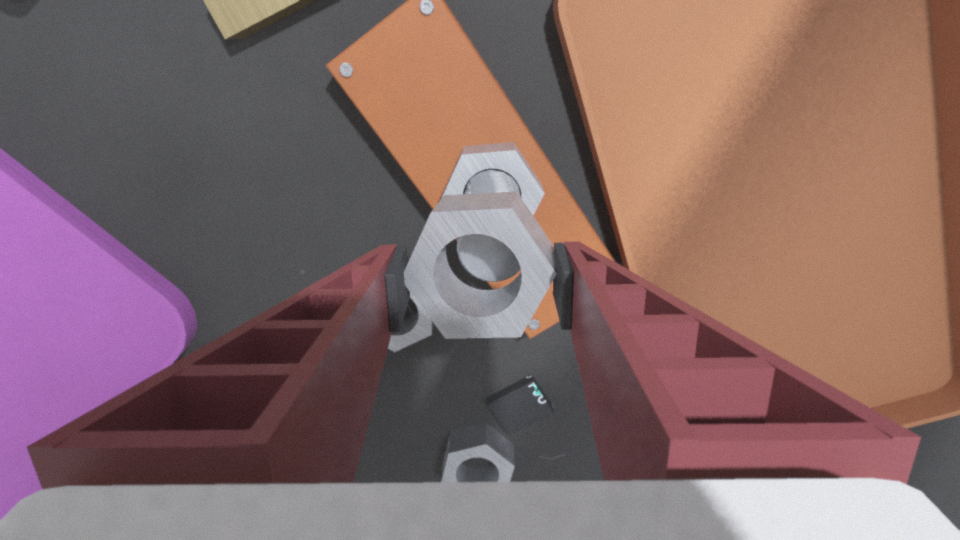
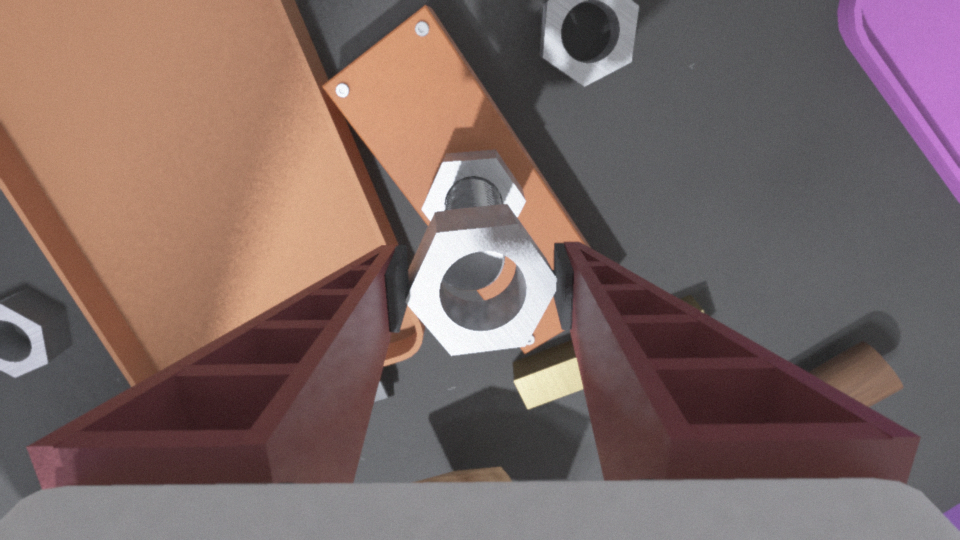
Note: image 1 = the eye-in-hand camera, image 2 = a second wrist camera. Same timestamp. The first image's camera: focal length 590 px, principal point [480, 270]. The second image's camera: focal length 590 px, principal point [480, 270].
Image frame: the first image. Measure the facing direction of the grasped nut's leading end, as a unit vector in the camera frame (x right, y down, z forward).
[0.12, -0.35, 0.93]
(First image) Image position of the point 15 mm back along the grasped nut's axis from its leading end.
[478, 273]
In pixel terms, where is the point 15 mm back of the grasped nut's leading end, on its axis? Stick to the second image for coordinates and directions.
[482, 288]
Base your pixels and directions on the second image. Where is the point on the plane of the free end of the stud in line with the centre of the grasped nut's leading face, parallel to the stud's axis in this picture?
[476, 260]
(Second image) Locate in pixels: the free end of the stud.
[468, 259]
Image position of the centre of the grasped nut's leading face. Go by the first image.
[485, 253]
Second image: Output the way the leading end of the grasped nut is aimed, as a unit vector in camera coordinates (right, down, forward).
[-0.10, -0.38, 0.92]
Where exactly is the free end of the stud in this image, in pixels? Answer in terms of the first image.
[493, 249]
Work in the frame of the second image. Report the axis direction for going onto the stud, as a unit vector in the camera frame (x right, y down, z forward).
[0.01, -0.37, 0.93]
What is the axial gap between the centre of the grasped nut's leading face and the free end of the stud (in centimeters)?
0.4 cm
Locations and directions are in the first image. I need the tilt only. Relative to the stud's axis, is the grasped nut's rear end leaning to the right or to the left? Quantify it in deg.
left, 6.2°
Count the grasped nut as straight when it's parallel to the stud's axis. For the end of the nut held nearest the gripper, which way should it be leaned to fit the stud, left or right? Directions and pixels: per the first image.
right
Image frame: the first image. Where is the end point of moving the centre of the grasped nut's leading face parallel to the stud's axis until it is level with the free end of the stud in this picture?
[485, 248]
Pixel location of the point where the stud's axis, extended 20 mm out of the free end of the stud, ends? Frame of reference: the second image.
[466, 288]
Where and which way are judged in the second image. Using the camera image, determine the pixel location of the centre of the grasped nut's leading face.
[476, 265]
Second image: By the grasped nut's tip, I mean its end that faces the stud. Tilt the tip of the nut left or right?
Right
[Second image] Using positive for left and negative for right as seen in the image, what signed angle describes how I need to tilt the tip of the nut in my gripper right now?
-6.3°
